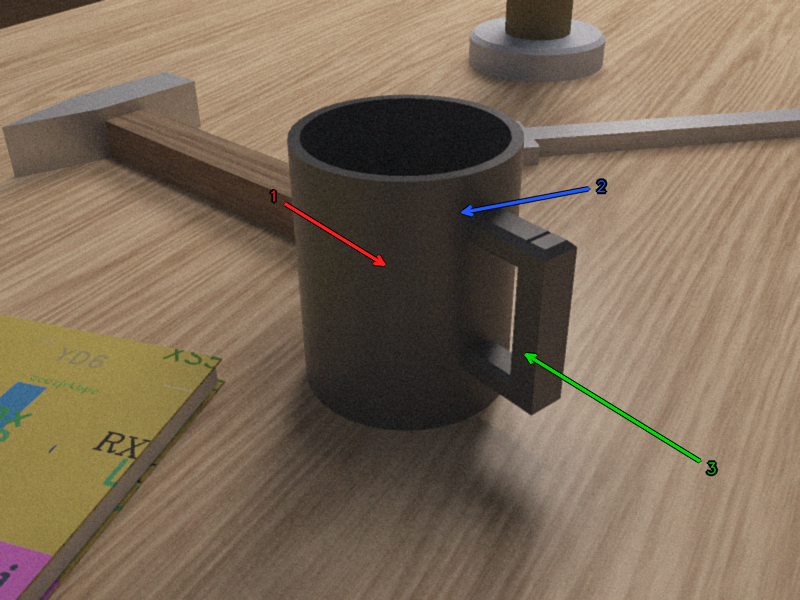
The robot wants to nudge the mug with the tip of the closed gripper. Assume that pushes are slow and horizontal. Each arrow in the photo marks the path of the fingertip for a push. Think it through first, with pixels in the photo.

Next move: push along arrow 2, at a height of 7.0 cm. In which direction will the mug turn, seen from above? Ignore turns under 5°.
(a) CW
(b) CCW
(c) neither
Center of mass: (419, 280)
Path: (588, 188) to (463, 212)
Looking along the push, its line passes 2.4 cm left of the center of mass.
Pushing on the left turns it clockwise.
Answer: a
